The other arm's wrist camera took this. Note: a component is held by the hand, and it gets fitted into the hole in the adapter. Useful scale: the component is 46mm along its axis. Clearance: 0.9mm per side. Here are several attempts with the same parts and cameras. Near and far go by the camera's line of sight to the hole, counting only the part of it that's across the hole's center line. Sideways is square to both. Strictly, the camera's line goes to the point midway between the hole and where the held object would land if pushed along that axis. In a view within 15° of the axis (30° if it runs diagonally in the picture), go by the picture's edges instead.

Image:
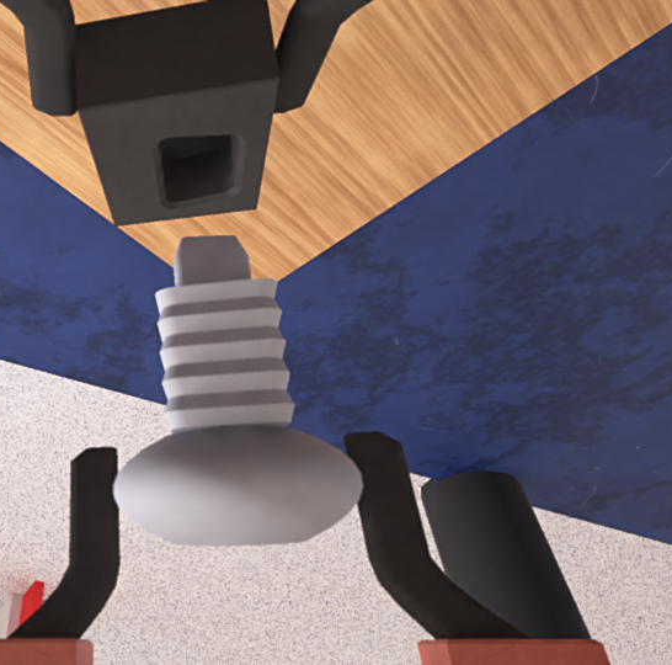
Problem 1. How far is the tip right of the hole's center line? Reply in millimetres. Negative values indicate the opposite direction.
0

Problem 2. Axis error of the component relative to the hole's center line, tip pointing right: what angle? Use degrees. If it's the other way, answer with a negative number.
0

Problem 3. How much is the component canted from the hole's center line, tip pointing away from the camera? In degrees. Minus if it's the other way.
0

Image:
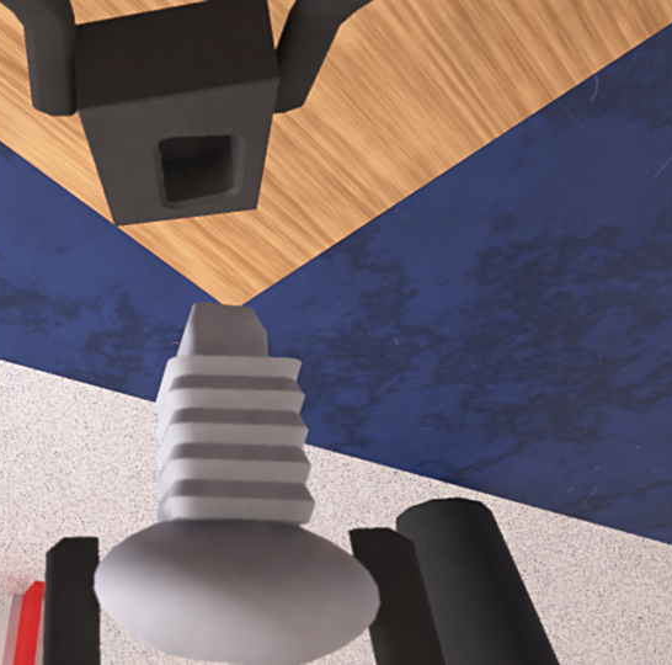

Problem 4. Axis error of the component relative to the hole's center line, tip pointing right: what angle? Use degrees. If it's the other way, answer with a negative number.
3

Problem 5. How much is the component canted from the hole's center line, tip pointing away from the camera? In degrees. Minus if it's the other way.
6

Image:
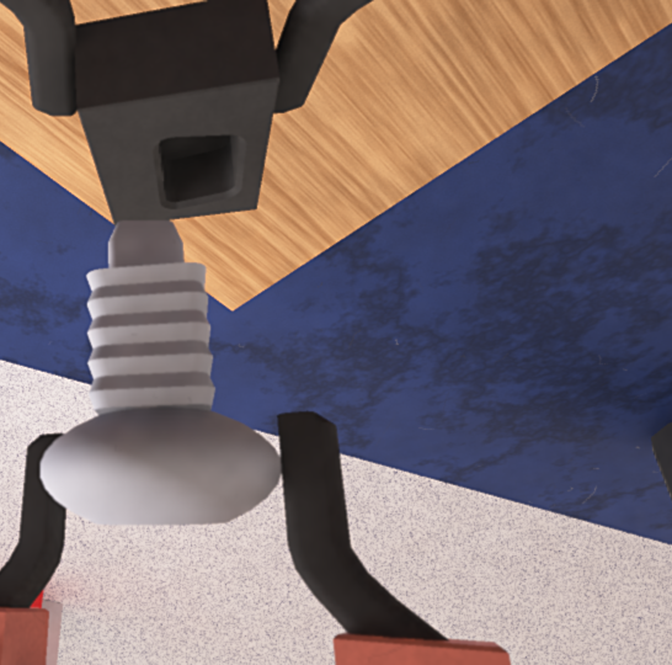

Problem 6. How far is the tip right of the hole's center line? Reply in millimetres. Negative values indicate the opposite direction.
-10

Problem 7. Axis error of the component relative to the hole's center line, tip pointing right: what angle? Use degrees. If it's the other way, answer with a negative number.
1

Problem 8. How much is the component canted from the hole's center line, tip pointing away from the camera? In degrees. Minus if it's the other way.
0

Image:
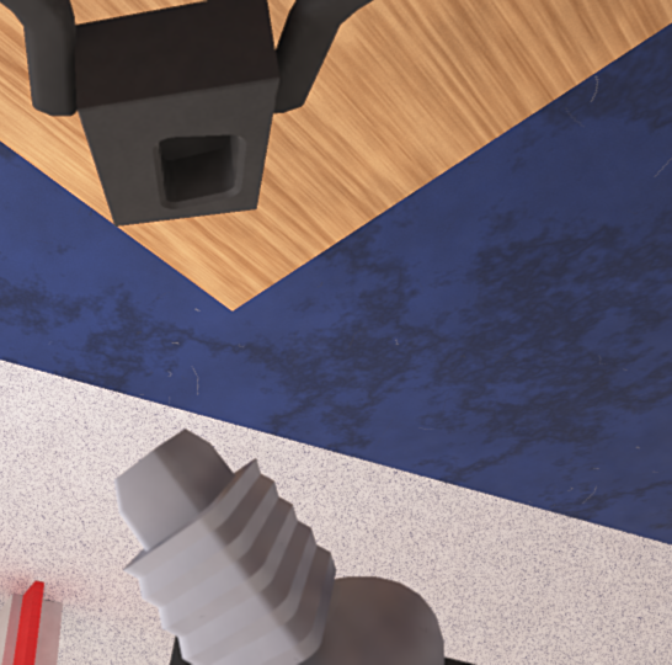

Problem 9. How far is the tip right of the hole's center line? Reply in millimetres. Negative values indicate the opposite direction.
-12

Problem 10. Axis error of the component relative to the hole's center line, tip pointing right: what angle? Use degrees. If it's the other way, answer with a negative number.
-33

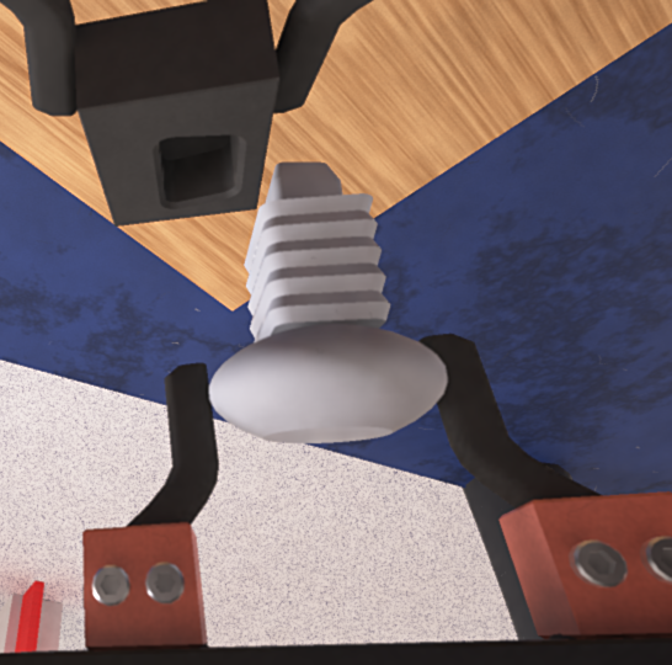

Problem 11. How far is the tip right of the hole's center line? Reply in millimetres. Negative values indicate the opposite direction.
16

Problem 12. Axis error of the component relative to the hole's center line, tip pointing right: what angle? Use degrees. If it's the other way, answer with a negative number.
2

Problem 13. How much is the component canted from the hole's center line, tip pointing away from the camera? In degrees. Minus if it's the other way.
1

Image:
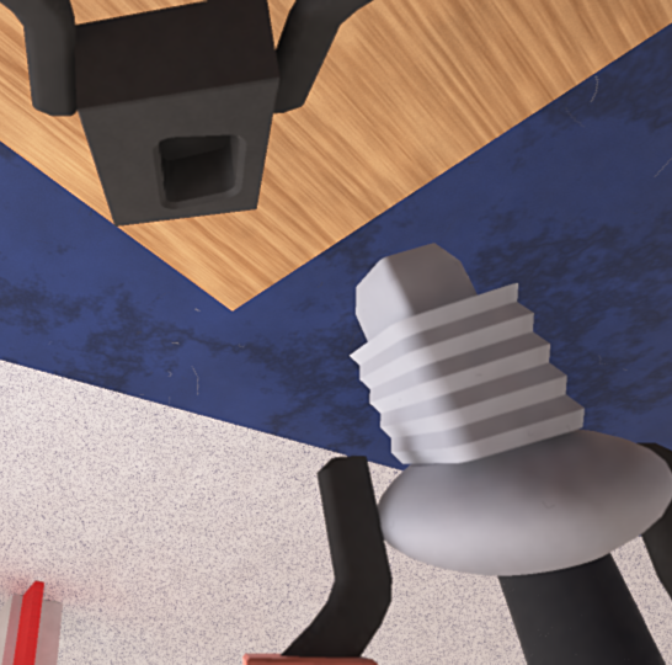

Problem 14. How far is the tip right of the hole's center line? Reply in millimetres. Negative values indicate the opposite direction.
29

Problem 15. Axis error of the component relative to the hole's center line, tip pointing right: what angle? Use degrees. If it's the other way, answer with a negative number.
-13

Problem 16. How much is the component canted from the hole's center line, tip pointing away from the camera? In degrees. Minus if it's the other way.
-6

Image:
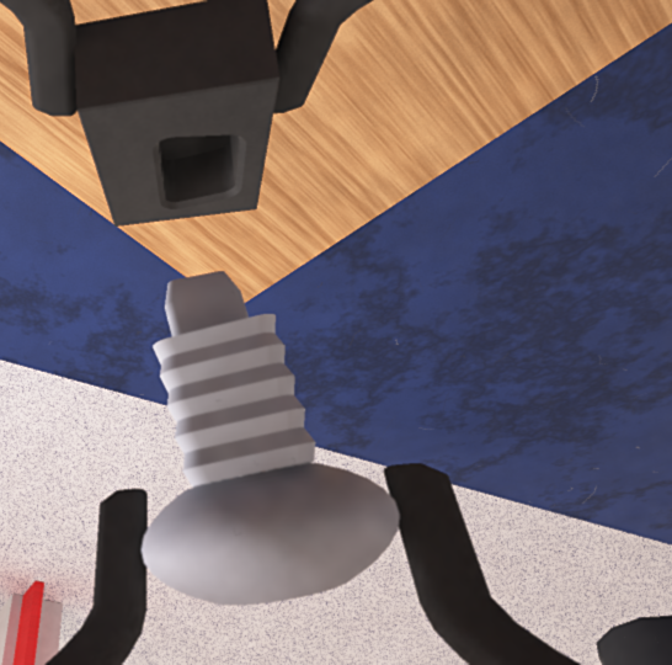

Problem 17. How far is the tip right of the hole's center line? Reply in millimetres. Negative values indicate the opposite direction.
-2

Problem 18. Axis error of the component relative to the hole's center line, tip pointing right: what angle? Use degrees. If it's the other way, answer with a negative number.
-9

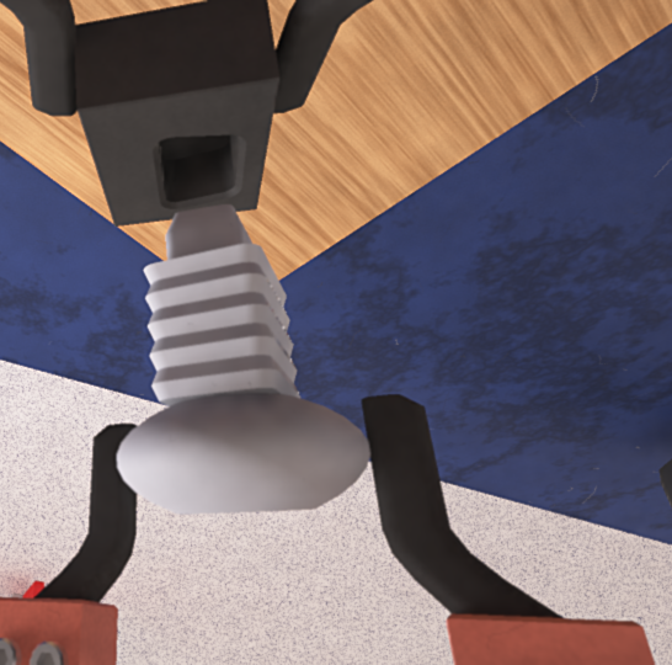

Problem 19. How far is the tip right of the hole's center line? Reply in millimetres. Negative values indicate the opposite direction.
1

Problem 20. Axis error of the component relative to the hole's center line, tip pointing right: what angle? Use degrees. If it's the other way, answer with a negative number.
0

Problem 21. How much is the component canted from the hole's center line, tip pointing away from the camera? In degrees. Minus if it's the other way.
0
